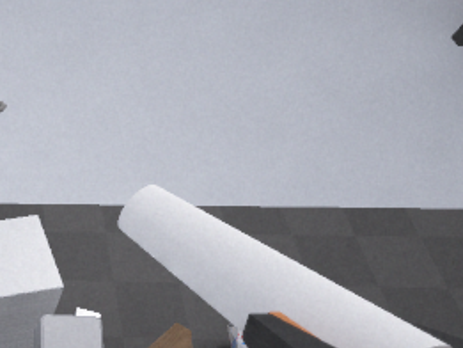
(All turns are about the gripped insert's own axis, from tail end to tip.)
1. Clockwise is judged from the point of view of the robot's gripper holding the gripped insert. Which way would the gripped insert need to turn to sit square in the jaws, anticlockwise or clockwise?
anticlockwise
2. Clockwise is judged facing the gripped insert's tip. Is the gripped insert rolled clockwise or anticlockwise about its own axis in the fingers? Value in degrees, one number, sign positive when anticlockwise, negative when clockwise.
31.7
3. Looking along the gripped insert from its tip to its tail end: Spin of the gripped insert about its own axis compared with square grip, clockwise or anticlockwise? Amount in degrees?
31.7 degrees anticlockwise
